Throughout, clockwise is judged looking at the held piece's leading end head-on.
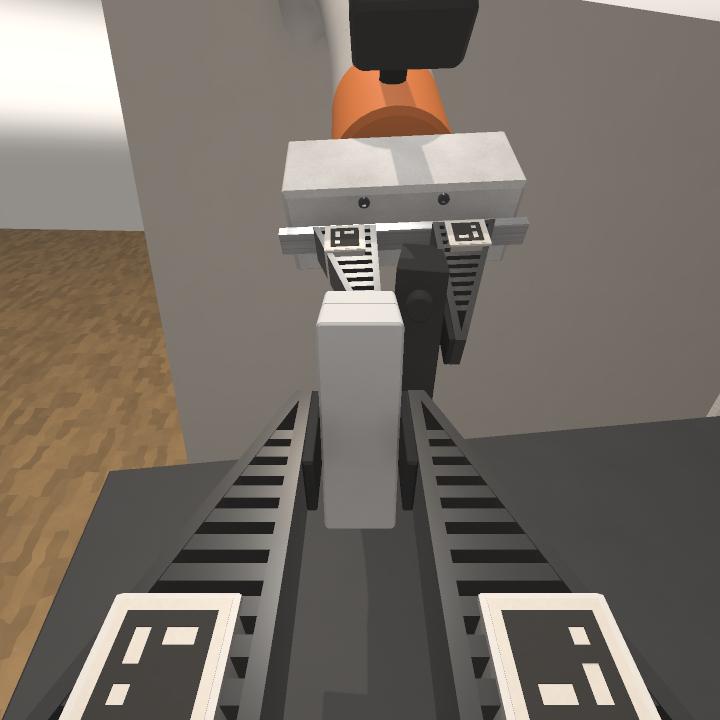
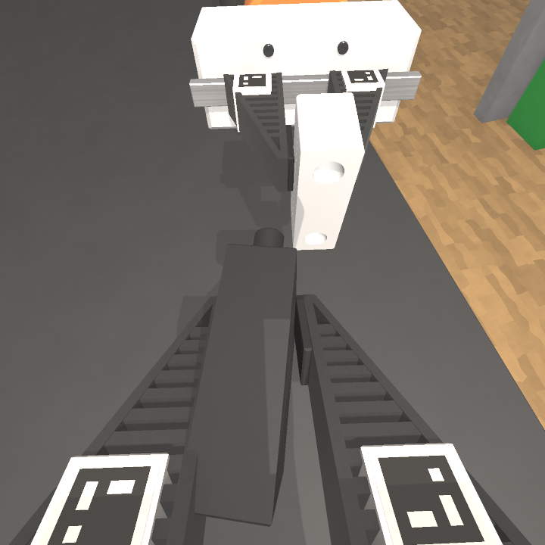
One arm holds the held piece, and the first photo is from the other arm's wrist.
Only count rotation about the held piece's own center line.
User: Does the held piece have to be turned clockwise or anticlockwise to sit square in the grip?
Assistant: Anticlockwise
